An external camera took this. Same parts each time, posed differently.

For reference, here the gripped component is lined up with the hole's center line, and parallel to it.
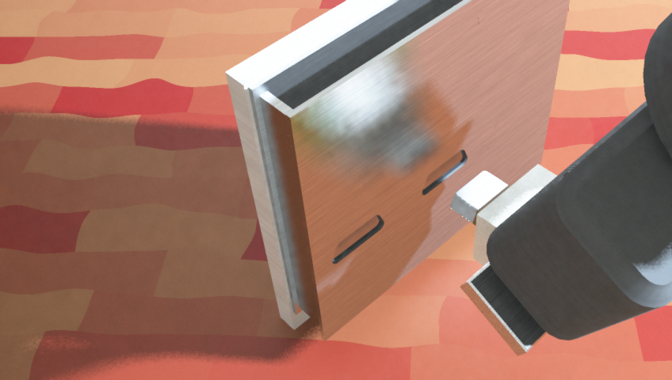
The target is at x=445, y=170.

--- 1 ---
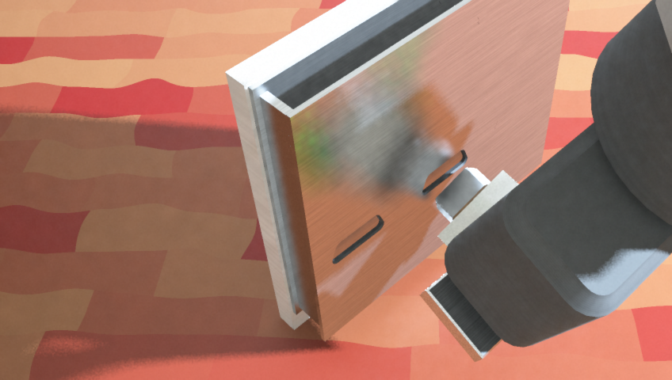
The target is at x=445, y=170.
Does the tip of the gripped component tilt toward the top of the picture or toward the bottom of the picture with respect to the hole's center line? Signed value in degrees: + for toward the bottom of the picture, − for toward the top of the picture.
-9
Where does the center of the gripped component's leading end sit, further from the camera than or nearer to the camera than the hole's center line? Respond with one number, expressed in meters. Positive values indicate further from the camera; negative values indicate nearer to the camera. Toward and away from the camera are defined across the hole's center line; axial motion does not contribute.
0.004
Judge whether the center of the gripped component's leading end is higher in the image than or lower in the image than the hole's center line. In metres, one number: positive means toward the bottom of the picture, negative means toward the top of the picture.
0.003
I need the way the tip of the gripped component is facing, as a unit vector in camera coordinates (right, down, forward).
[-0.54, -0.61, 0.57]

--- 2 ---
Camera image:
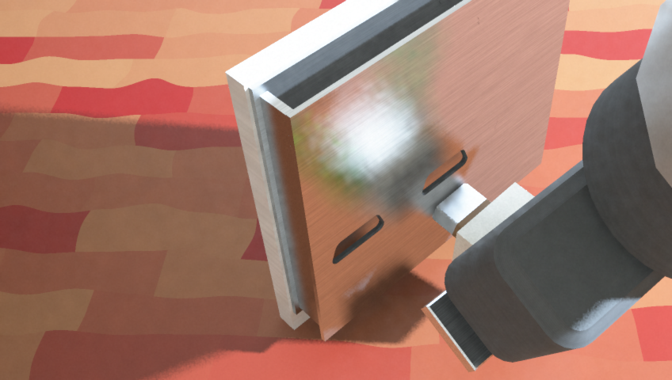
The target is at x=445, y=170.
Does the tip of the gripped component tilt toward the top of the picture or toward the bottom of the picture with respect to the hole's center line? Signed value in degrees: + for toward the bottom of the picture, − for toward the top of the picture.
-3
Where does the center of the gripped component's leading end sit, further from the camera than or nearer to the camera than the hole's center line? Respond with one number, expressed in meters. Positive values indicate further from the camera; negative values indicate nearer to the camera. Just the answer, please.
0.017
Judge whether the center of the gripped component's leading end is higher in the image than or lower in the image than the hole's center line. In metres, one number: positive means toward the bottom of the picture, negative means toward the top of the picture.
0.008
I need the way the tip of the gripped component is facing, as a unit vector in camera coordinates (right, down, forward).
[-0.68, -0.59, 0.44]

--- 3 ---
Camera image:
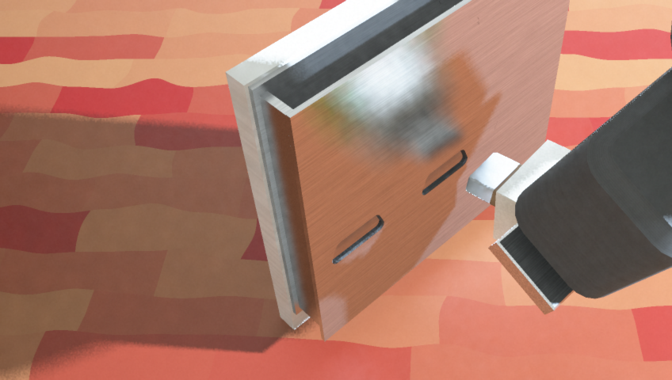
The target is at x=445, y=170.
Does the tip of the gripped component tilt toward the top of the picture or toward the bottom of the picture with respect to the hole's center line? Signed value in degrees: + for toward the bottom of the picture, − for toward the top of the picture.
6
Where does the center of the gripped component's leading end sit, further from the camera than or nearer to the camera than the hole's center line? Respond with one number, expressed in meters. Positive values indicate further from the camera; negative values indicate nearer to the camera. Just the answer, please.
0.005
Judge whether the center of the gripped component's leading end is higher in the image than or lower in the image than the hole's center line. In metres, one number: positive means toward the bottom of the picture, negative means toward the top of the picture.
-0.008
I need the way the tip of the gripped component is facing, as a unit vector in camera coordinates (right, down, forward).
[-0.74, -0.43, 0.51]
